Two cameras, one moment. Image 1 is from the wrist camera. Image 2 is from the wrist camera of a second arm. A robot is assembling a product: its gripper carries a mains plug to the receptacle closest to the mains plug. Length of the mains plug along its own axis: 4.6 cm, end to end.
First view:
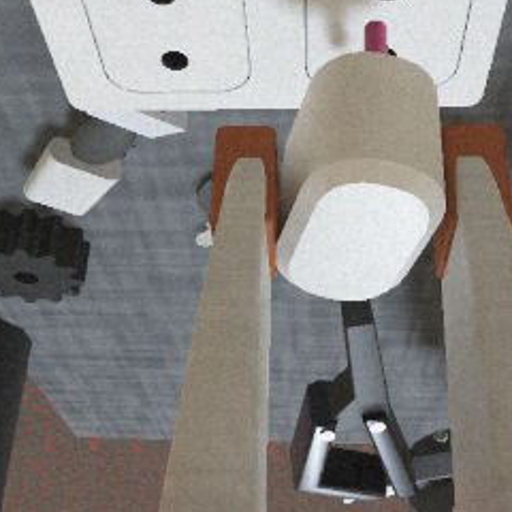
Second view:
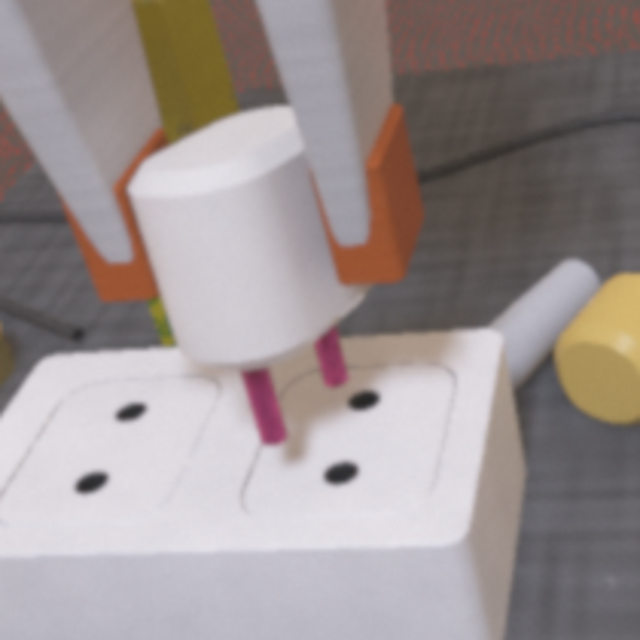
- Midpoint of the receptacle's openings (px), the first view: [385, 24]
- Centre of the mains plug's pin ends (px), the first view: [359, 65]
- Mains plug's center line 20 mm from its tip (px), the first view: [357, 135]
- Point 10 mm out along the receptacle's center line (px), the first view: [387, 62]
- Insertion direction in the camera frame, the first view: [0.05, -0.85, 0.53]
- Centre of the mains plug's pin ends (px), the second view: [307, 411]
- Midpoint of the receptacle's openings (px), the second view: [353, 435]
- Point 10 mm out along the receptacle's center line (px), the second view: [340, 387]
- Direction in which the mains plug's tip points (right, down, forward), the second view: [0.18, 0.88, 0.43]
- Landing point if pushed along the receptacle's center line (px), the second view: [318, 448]
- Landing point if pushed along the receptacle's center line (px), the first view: [357, 36]

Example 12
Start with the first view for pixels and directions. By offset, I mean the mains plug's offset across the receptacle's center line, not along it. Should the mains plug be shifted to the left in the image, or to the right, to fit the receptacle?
It should be shifted to the right.

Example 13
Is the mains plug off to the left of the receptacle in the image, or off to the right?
It's off to the left.

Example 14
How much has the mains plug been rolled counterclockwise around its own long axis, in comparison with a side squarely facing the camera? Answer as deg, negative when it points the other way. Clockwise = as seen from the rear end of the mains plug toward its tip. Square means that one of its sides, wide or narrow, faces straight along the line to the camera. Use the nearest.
-18

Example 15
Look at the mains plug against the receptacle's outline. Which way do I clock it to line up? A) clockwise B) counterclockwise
B

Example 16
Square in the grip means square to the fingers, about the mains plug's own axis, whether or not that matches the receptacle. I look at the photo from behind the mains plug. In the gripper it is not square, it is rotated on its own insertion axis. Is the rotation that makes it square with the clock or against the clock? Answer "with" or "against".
against

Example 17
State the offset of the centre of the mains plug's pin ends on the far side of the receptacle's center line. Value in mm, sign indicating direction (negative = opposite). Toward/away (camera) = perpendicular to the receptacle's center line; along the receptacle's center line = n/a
3

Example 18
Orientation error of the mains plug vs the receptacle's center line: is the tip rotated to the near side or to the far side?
Far side

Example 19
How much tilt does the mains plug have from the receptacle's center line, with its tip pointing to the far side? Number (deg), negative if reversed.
9
